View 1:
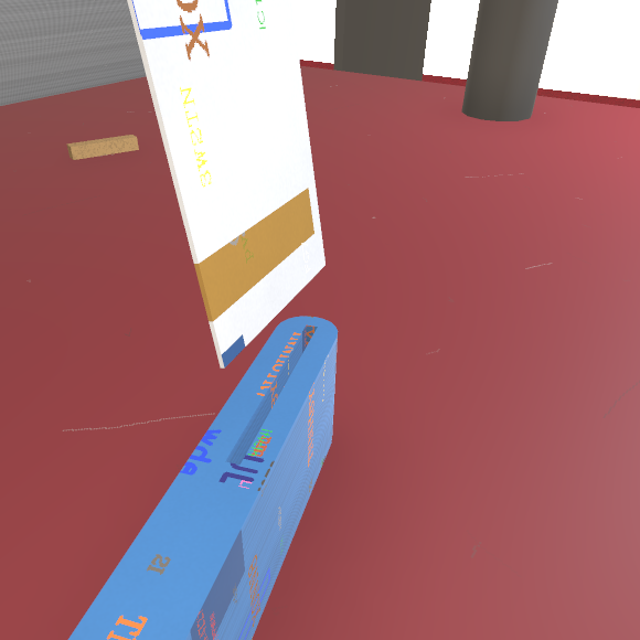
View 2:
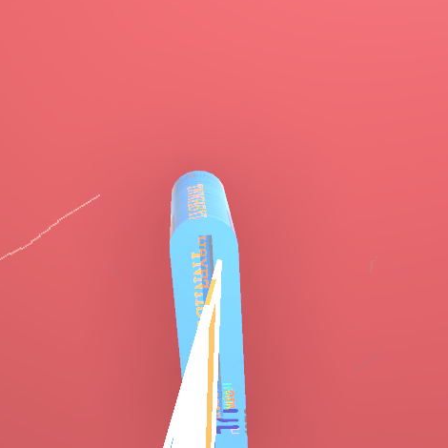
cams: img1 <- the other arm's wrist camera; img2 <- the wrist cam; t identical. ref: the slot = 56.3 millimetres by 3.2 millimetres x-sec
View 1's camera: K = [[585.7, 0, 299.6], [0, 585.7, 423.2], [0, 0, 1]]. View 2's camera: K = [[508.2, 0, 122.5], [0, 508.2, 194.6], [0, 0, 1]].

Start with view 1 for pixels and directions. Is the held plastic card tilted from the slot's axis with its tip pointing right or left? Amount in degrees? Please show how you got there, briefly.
Tip at [281, 309]
50 mm back along its center line: [233, 40]
If it were straight, that would be at [276, 38]
The difference has a component of 44.3 px left
At about 5.92 px/mm, that's 44.3 / 5.92 = 7.5 mm
Its tail end leans asin(7.5 / 50) = 9° that way, so its tip points right
=> Right, 9°

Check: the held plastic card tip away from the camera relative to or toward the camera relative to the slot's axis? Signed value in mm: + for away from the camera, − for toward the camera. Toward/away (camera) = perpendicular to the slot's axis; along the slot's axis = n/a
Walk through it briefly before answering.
View 1: tip at [281, 309], slot at [278, 384]
View 2: tip at [216, 368], slot at [211, 333]
Let g be the gap along the axis, d the offset away from view 1's camera, and s the offset to the right in view 1
s ≈ 1.0 mm
In view 1 it looks 16.4 mm out along the axis: 0.81 g + 0.59 d = 16.4
In view 2 it looks 7.8 mm out along the axis: 0.57 g - 0.78 d - 0.25 s = 7.8
Solving: g = 18.1 mm, d = 2.9 mm
=> 2.9

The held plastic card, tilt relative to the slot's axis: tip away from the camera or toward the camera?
Toward

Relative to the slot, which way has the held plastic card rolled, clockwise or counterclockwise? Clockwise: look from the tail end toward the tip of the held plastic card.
Clockwise

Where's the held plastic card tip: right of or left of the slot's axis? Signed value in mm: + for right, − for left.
1.0

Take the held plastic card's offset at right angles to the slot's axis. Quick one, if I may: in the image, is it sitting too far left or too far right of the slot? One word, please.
right
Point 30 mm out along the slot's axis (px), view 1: [275, 264]
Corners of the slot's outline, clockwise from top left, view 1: [306, 325], [317, 326], [240, 464], [225, 461]
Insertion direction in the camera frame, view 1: [0.00, 0.77, 0.64]
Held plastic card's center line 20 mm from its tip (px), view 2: [203, 431]
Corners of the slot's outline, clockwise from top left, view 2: [198, 235], [211, 234], [223, 418], [212, 418]
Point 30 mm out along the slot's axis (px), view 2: [220, 418]
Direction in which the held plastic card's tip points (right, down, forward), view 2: [0.29, -0.29, 0.91]
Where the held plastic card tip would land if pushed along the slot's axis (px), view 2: [211, 322]
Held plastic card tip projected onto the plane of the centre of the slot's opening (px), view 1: [282, 376]

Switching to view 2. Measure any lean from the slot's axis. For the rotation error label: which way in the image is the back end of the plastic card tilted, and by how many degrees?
Left, 10°

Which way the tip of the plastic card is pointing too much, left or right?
It points too much to the right.
